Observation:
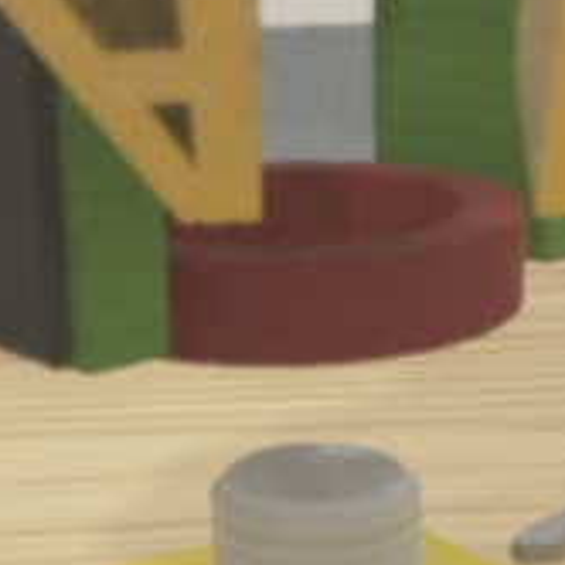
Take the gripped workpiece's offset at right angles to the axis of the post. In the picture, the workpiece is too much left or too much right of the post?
Too much left

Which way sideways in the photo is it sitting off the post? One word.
left

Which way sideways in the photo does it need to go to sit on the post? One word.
right

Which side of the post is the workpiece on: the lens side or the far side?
the far side
